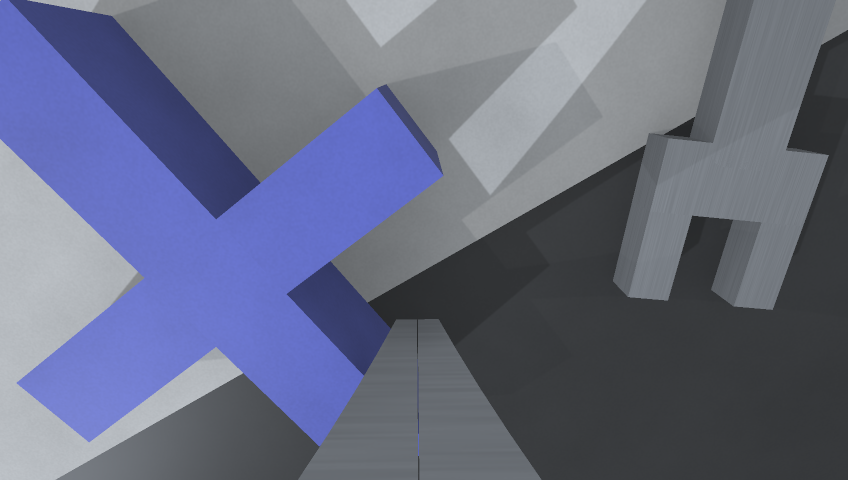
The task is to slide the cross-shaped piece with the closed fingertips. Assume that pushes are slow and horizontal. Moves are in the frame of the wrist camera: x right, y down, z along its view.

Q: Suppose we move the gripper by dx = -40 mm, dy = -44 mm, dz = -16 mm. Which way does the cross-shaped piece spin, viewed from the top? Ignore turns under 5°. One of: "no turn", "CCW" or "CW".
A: CCW

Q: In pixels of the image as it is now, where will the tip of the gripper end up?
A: (244, 155)

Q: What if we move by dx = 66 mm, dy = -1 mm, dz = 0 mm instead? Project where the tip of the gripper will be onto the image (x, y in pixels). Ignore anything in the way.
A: (665, 326)

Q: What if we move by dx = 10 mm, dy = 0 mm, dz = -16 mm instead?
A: (459, 343)

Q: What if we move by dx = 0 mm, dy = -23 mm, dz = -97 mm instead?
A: (399, 263)
